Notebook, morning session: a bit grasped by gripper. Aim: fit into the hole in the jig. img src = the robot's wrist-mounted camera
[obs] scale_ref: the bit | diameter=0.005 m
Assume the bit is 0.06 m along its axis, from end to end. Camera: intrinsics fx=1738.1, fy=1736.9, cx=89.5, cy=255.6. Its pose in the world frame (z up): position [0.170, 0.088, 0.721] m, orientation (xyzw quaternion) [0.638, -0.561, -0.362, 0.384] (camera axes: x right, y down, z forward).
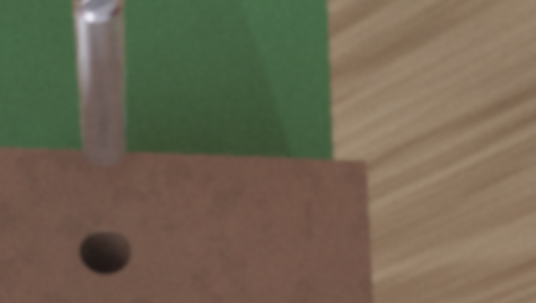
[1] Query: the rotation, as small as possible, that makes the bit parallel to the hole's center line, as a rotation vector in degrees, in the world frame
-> [0, -3, -3]

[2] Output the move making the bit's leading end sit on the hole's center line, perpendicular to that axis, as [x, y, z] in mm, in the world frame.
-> [0.0, -0.4, 11.3]

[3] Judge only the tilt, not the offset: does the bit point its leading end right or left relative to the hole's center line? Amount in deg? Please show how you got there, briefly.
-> Leading end at (104, 148)
20 mm back along its center line: (100, 41)
If it were straight, that would be at (110, 49)
The difference has a component of 10.9 px left
At about 10.0 px/mm, that's 10.9 / 10.0 = 1.1 mm
Its back end leans asin(1.1 / 20) = 3° that way, so its leading end points right
=> 3 degrees right

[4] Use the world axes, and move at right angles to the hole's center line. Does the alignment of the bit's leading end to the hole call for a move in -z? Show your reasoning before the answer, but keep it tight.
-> Move right ≈ 0.7 mm, along [0.09, -1.00, 0.03]
Move away from the camera ≈ -11.2 mm, along [0.00, -0.03, -1.00]
z: 0.7 × 0.03 + -11.2 × -1.0 = 11.2 mm
=> no

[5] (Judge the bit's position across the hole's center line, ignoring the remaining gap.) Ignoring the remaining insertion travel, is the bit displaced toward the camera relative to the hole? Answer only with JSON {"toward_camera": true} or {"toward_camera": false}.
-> {"toward_camera": false}

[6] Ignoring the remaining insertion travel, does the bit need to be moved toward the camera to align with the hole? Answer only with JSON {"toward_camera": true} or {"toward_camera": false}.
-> {"toward_camera": true}

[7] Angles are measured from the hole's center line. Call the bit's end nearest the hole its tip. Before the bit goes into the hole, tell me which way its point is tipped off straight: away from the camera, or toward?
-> Toward

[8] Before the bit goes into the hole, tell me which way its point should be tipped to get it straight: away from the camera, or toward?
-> Away

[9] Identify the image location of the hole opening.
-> (105, 251)

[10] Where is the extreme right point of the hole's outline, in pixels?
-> (131, 252)

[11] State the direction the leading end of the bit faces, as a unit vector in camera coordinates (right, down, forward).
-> [0.03, 0.48, 0.87]

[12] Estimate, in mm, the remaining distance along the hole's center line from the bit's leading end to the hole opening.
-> 2.7 mm

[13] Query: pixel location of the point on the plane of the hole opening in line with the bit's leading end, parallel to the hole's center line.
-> (104, 160)
